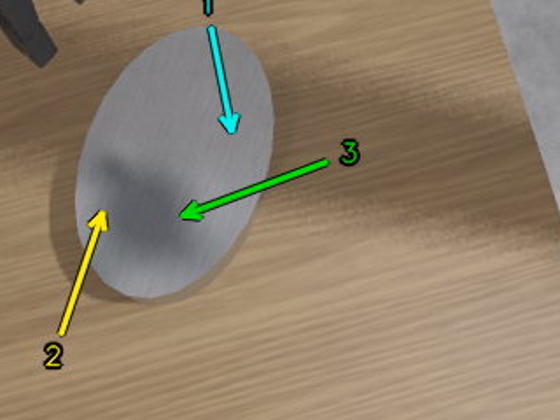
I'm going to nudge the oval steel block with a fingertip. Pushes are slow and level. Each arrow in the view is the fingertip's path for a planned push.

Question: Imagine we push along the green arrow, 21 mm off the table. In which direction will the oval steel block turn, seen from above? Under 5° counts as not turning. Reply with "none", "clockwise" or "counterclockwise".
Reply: clockwise
